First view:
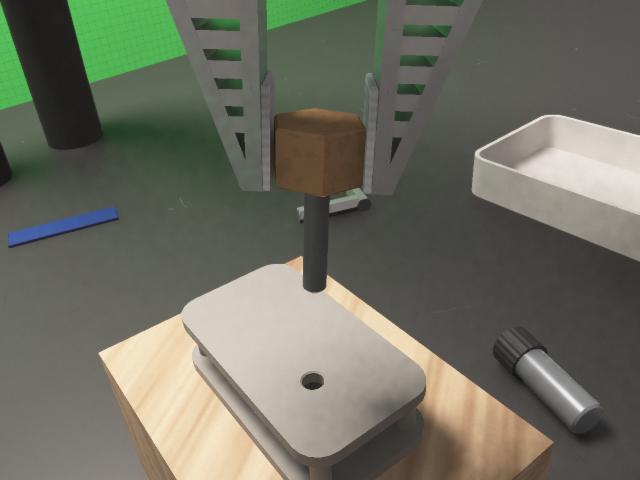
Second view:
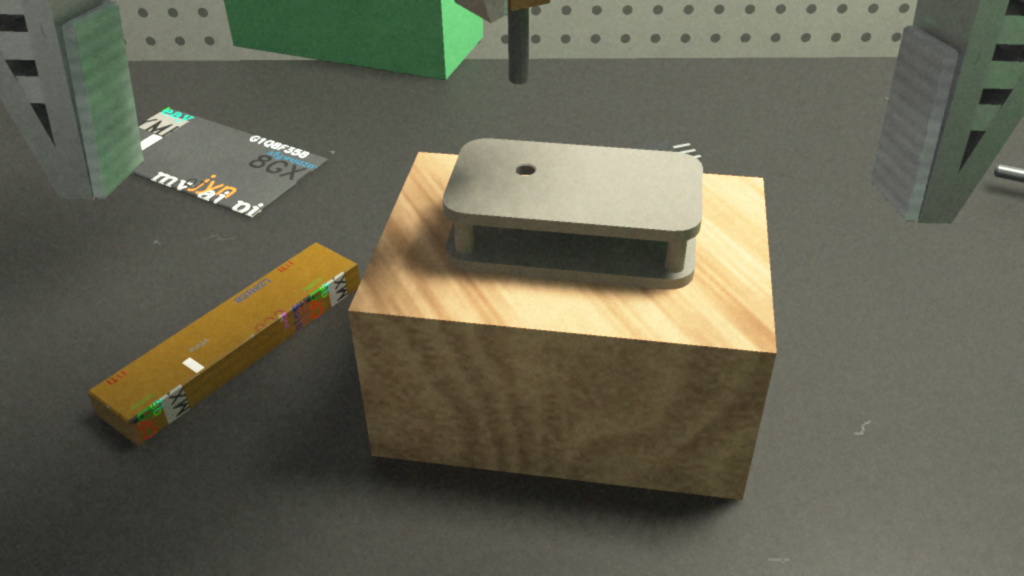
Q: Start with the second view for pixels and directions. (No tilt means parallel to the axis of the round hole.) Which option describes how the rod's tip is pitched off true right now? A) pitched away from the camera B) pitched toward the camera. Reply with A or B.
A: A
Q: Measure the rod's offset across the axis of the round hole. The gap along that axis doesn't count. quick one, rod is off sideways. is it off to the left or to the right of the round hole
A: to the left
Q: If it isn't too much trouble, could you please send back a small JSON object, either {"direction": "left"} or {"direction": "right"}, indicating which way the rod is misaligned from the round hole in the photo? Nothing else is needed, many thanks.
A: {"direction": "left"}
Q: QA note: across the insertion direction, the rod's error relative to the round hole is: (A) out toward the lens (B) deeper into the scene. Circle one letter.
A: A
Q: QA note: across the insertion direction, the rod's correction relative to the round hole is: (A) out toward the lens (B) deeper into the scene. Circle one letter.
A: B
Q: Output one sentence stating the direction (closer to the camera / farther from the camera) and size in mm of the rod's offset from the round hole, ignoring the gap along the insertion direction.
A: The rod is 1.8 mm closer to the camera.
